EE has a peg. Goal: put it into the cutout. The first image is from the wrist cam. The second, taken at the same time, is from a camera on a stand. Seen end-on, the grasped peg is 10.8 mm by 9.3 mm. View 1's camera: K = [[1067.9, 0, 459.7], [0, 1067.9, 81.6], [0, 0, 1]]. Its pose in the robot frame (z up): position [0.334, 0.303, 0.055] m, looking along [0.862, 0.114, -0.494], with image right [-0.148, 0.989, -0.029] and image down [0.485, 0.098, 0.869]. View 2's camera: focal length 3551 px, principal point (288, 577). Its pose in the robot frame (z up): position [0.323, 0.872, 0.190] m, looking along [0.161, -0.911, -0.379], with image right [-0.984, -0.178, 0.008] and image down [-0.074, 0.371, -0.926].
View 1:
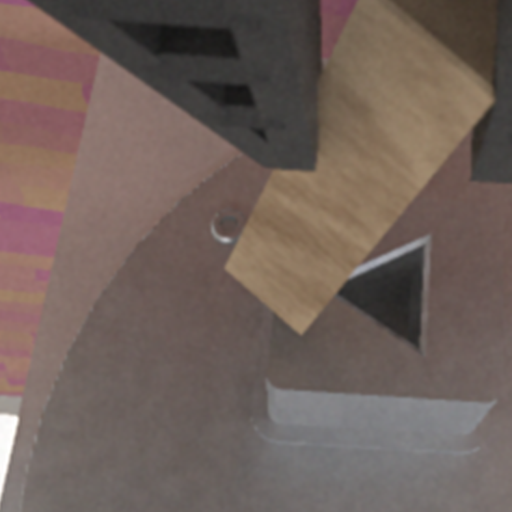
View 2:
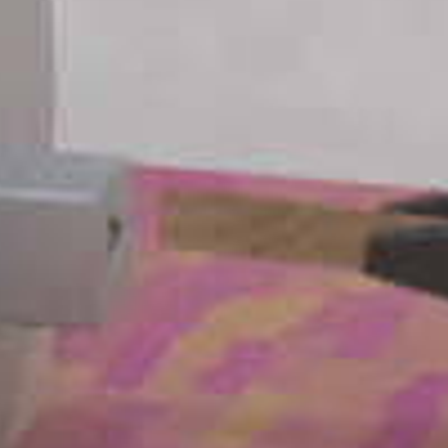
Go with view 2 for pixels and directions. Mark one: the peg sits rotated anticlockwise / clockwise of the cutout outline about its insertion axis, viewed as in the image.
clockwise
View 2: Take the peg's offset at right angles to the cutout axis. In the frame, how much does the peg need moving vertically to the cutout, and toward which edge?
5 mm, toward the bottom edge
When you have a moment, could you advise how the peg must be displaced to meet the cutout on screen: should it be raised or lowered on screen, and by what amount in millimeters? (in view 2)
Lowered, 5 mm
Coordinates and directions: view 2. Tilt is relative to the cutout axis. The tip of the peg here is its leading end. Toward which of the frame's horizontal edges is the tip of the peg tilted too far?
Toward the top edge
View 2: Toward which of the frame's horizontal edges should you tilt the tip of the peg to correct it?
Toward the bottom edge
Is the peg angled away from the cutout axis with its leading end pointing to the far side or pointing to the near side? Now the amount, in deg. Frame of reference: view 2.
11 deg to the far side
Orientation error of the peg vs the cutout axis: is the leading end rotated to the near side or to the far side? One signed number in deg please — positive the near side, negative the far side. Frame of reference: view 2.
-11
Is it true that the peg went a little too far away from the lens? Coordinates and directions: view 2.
Yes
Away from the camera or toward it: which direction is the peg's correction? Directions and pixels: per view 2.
Toward the camera.
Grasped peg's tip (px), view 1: (281, 281)
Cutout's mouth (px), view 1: (391, 291)
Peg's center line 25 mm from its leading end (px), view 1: (337, 196)
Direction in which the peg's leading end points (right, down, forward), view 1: [-0.34, 0.46, 0.82]
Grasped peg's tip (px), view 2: (165, 212)
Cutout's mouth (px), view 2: (114, 242)
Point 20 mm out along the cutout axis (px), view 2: (231, 249)
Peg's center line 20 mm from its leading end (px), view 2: (274, 225)
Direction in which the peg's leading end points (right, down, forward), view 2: [-0.93, -0.15, 0.34]
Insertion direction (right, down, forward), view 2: [-0.98, -0.07, 0.16]
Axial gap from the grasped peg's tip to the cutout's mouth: 6 mm
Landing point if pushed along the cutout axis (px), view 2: (130, 210)
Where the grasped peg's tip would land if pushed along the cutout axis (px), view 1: (280, 299)
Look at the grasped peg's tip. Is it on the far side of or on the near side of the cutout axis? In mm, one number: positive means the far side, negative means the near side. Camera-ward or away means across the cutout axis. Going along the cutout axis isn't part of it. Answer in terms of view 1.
-3
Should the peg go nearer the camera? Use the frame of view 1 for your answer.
No
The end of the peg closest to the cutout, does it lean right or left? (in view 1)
It leans left.
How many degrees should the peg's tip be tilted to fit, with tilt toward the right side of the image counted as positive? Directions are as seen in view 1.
11°
